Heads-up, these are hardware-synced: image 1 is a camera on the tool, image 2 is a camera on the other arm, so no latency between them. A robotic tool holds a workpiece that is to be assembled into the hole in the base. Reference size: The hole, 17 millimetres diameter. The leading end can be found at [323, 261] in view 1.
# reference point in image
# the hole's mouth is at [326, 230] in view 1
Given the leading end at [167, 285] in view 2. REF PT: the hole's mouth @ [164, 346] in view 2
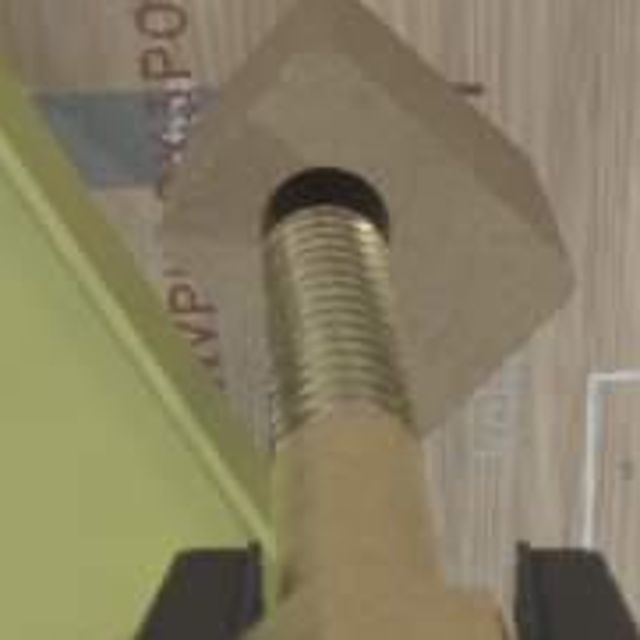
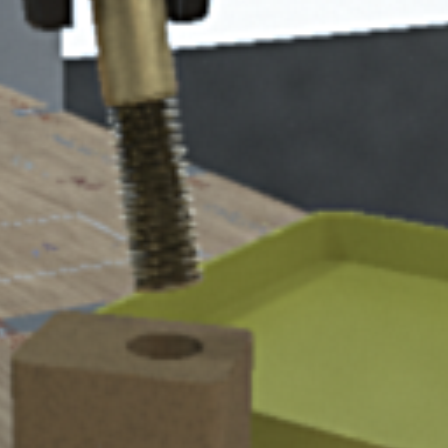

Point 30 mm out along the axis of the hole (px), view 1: [321, 319]
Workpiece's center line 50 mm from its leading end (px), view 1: [356, 543]
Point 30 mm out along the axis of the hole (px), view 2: [167, 212]
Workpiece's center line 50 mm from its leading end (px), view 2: [133, 47]
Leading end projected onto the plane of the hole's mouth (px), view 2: [166, 347]
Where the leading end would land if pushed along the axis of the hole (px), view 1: [325, 223]
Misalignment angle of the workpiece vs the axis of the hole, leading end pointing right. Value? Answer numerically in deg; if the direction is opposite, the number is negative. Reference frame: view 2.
9
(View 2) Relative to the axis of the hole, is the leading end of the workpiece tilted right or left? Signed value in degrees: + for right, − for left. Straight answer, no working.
9
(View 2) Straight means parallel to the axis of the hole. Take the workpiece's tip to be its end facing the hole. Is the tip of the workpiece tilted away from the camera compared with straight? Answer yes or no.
no
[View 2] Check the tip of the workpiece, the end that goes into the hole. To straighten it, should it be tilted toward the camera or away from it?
Away from it
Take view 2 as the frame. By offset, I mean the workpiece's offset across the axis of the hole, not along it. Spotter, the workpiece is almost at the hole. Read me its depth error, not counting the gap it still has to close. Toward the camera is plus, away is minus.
+0.9 mm
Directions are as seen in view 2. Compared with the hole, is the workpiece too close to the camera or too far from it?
Too close
